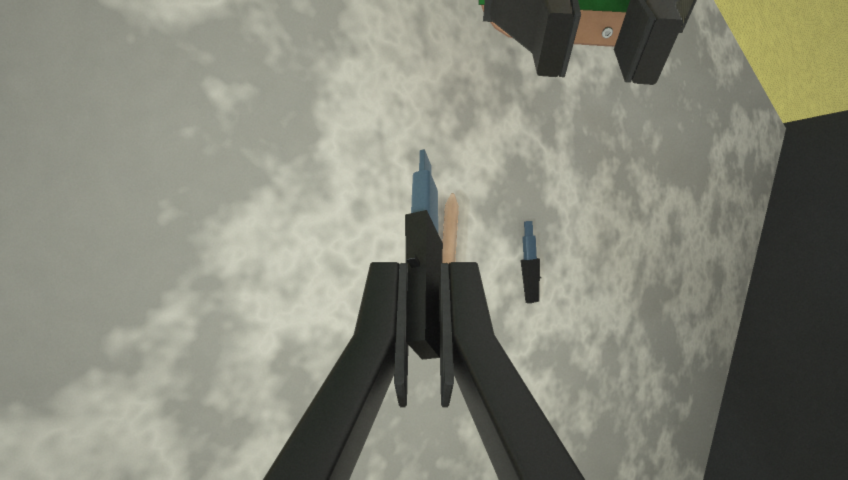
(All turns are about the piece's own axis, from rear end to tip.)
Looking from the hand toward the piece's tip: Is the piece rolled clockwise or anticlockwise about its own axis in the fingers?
Anticlockwise
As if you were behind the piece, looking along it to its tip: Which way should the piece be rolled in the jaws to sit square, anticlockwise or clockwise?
Clockwise
